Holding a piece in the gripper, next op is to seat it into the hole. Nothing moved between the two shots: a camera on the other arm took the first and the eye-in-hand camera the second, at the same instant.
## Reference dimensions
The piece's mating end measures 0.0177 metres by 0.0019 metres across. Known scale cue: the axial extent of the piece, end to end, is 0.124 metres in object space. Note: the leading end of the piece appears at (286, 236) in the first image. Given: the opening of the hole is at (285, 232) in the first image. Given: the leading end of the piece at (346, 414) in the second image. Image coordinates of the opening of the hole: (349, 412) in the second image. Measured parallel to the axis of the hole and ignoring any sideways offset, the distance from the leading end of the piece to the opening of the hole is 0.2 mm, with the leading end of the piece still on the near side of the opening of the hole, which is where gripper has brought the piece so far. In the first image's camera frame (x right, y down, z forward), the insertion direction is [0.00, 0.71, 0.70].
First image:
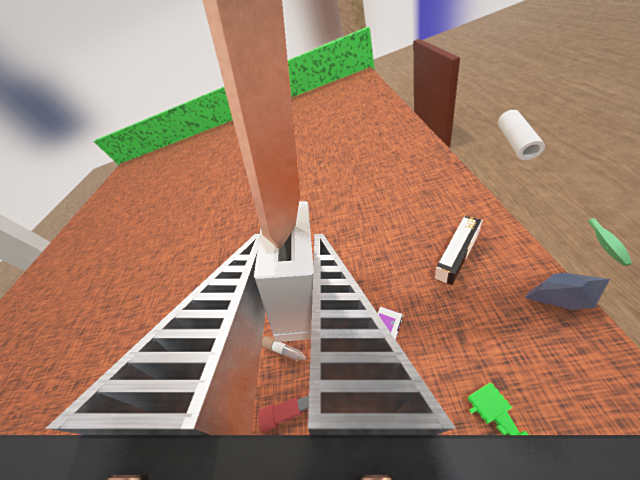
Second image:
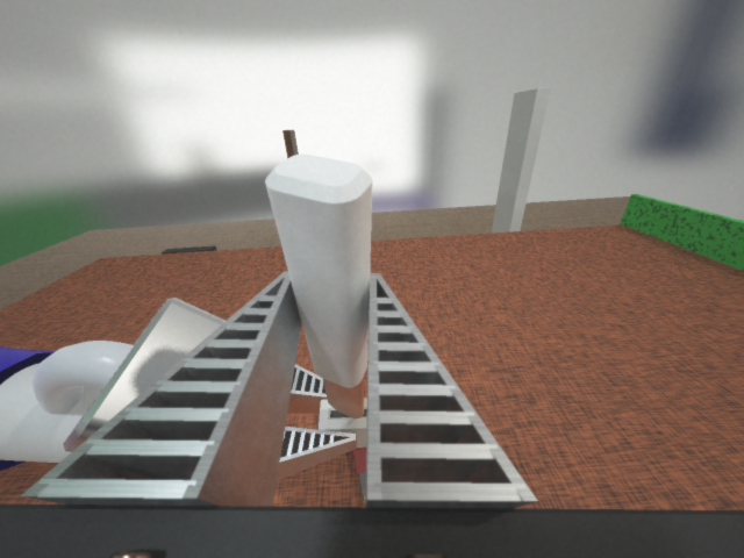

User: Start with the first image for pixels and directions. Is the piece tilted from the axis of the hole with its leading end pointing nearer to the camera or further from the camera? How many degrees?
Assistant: 1° nearer
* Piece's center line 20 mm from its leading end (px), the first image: (276, 169)
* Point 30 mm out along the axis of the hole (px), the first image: (269, 118)
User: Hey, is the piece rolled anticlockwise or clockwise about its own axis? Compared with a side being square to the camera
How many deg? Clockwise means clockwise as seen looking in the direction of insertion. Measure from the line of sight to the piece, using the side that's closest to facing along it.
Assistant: 31° clockwise
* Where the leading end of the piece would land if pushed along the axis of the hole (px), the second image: (346, 414)
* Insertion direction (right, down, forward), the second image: [-0.02, 0.69, 0.72]
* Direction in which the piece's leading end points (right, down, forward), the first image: [0.02, 0.72, 0.70]
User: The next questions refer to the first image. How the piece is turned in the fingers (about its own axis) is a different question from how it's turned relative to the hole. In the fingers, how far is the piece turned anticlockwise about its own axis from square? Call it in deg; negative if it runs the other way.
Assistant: -21
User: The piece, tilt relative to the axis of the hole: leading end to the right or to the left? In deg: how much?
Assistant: 1° right
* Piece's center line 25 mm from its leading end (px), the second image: (343, 393)
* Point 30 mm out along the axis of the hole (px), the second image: (346, 388)
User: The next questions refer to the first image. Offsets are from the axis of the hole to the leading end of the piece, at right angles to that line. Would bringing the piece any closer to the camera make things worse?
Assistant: Yes
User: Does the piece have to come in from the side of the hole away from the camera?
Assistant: No
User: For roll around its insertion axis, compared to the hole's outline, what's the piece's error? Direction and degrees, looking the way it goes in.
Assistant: Clockwise 24°
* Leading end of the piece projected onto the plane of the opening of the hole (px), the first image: (287, 236)
